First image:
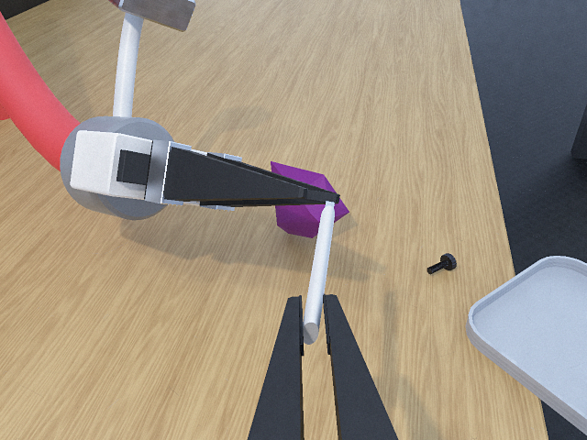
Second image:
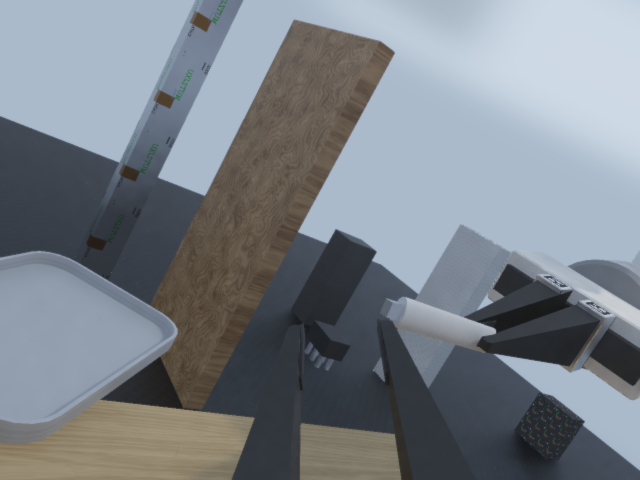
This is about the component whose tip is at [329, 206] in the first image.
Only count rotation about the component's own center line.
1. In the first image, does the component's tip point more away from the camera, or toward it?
Away
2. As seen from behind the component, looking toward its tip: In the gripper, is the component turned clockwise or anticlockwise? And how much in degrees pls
11° clockwise
